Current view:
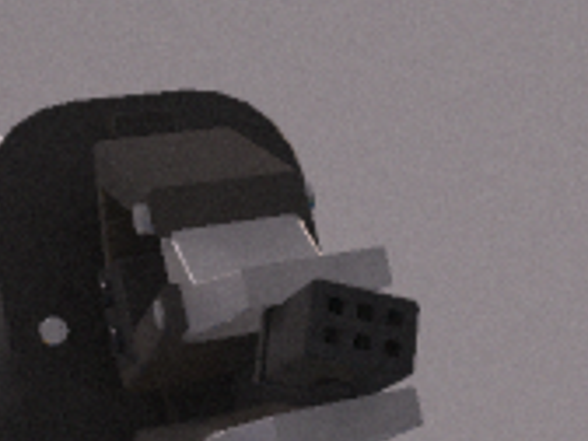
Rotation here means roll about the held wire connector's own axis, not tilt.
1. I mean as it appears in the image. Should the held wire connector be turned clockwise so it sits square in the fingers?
no

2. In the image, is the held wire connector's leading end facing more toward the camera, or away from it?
toward

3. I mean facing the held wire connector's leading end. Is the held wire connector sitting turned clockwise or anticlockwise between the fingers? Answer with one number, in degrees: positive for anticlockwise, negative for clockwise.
-21

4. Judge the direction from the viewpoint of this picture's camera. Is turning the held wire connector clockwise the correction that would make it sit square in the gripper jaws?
no

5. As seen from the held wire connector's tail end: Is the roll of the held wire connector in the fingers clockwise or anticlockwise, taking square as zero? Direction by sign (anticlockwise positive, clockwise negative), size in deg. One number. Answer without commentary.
21
